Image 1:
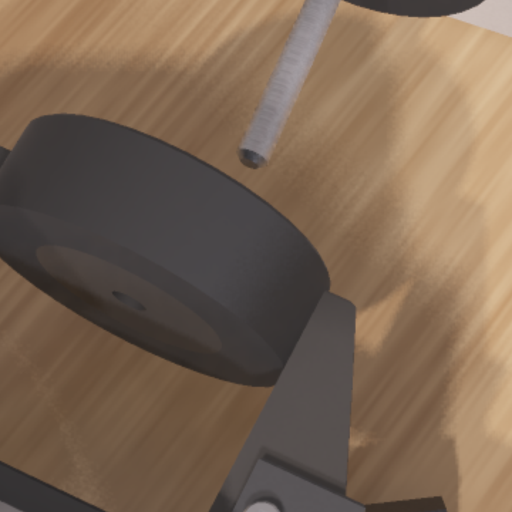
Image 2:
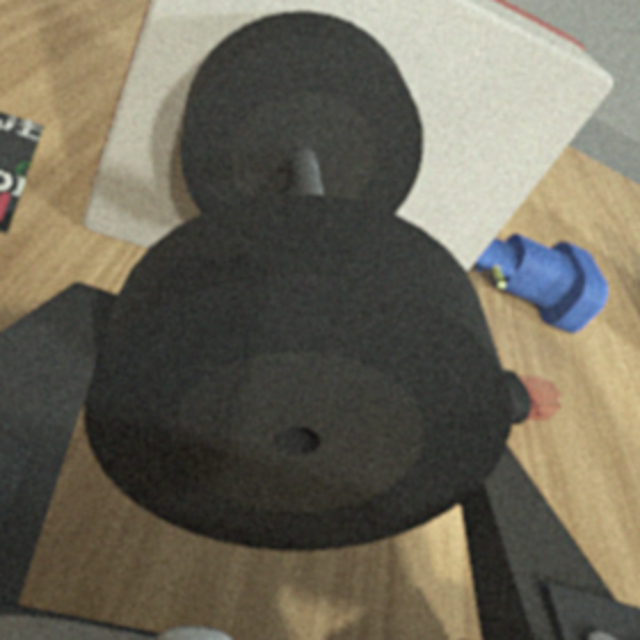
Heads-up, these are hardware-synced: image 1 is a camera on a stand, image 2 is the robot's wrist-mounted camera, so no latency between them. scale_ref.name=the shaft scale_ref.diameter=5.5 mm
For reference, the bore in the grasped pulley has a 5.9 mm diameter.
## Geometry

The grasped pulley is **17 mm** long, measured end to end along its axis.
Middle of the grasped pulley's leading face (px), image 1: (179, 210)
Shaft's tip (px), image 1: (249, 163)
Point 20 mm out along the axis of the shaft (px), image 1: (200, 271)
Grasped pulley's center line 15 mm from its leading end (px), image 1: (134, 291)
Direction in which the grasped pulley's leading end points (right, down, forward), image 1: [0.42, -0.84, 0.36]
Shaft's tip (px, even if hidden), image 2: (329, 311)
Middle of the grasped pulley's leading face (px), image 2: (297, 349)
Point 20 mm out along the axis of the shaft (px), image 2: (346, 405)
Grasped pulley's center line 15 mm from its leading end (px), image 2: (298, 430)
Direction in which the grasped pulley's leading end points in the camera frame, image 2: [0.00, -0.64, 0.77]
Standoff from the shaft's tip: 12 mm
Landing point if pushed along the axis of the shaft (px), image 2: (292, 297)
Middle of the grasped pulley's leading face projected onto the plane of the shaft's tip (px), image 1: (208, 148)

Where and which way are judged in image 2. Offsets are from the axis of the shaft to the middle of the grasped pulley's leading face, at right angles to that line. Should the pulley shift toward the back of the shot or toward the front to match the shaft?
Toward the back

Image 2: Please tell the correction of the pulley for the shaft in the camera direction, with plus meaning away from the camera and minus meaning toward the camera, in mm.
+4 mm

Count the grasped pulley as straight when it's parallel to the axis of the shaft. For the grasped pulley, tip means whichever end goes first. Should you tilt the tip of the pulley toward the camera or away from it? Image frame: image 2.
toward

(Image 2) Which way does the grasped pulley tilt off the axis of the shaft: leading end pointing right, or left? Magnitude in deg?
Right, 4 deg

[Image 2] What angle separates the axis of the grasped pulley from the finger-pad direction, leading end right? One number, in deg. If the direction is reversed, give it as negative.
0

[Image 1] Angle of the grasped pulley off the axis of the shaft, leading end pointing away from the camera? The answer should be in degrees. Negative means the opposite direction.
-2

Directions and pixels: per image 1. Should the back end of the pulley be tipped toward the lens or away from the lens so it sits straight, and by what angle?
Toward the lens, 2°
